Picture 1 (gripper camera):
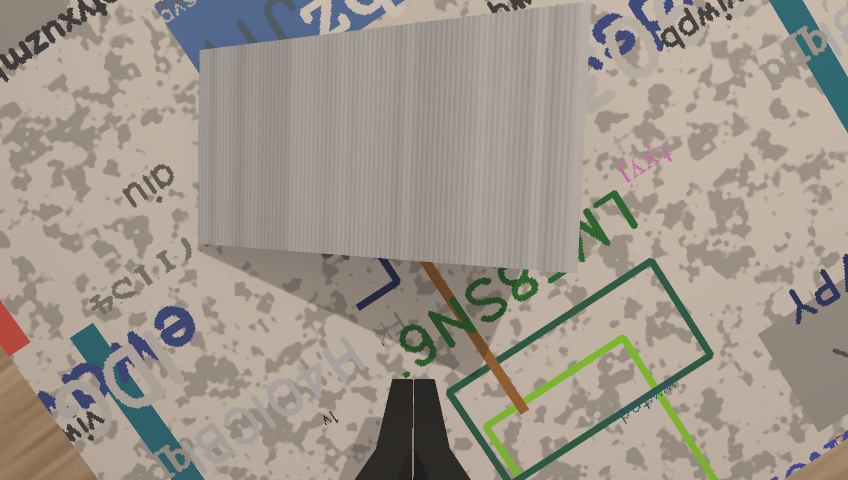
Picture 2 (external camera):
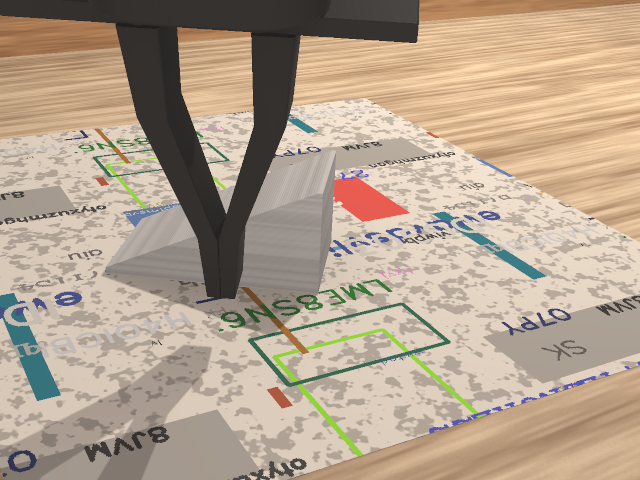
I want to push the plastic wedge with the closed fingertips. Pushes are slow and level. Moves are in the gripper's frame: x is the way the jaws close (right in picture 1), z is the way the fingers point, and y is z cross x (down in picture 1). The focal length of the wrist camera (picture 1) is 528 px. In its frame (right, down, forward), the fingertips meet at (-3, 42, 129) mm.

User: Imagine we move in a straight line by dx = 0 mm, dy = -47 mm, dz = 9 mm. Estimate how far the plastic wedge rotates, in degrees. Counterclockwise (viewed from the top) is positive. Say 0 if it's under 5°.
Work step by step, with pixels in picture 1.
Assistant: The push goes from (413, 410) to (416, 215).
In picture 1, it goes mostly up.
The center of mass is at (416, 150).
The push's line passes through the center of mass.
Pushing up, through the center of mass, slides it with almost no turn.
Answer: 0

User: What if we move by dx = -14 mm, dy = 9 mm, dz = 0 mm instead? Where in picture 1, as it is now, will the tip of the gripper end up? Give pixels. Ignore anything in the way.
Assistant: (357, 443)
